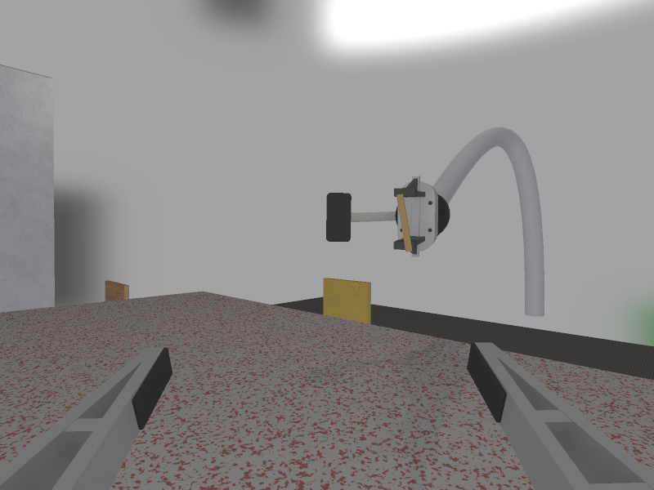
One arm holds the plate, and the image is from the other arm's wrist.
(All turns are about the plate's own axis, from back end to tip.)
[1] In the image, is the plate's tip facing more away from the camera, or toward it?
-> Toward
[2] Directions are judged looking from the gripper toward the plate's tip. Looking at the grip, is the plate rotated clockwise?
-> Yes
